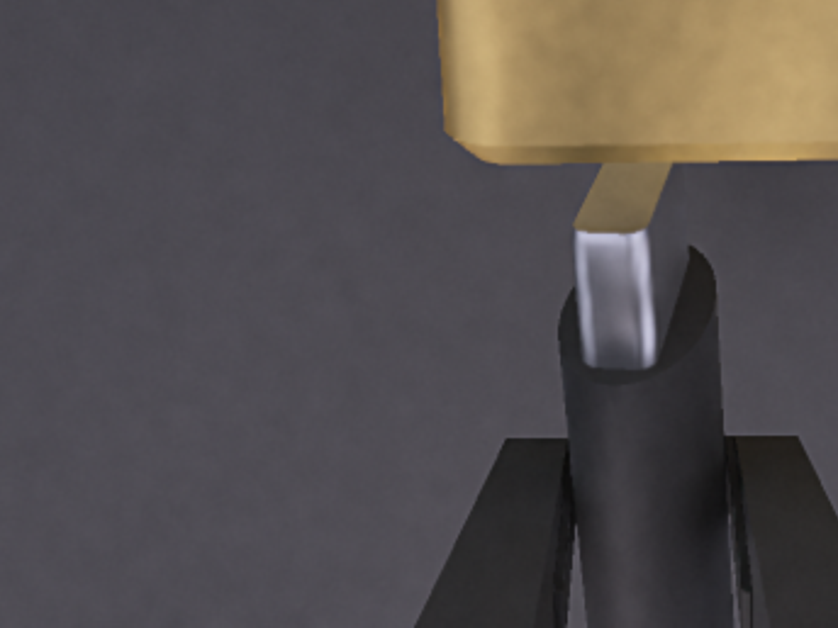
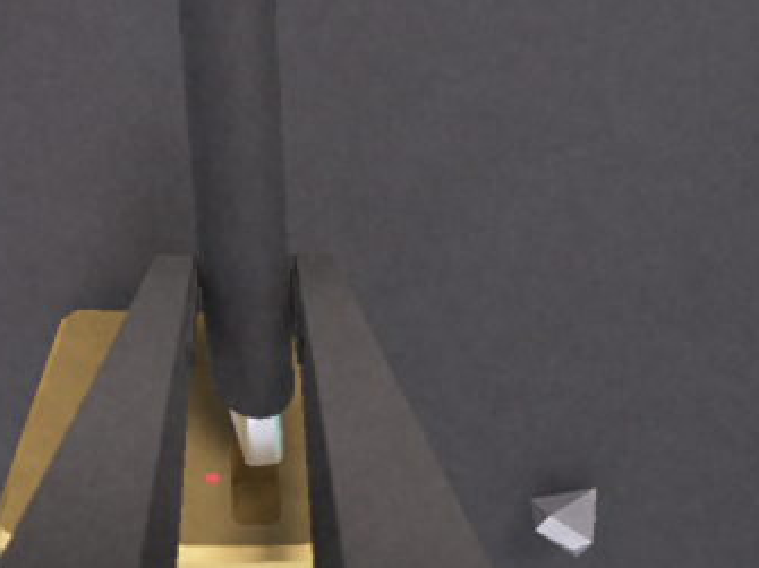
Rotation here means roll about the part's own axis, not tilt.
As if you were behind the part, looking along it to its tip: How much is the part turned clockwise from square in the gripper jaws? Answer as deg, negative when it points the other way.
-11
